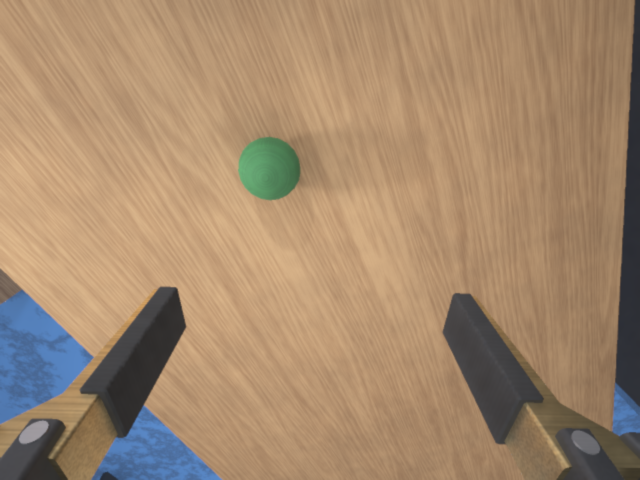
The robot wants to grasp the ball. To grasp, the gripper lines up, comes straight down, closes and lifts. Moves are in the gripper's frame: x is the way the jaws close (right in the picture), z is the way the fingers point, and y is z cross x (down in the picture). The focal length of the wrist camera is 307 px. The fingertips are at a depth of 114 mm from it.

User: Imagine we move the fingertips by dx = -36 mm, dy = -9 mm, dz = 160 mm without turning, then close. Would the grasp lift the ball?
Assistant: Yes

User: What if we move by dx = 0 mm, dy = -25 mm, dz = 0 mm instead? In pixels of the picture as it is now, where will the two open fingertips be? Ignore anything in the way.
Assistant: (169, 248) and (463, 255)

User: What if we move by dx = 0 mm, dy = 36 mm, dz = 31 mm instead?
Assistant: (219, 324) and (409, 328)

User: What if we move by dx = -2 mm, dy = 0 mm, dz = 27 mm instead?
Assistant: (202, 267) and (420, 272)

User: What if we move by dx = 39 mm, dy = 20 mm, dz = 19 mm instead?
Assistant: (293, 316) and (507, 320)

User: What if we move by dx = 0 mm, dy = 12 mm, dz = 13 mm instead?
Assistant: (200, 309) and (429, 314)

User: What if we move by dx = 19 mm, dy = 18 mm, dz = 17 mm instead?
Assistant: (248, 314) and (466, 318)

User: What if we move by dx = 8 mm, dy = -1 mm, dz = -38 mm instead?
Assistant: (155, 401) and (533, 408)

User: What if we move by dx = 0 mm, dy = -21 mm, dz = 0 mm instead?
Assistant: (171, 259) and (460, 266)
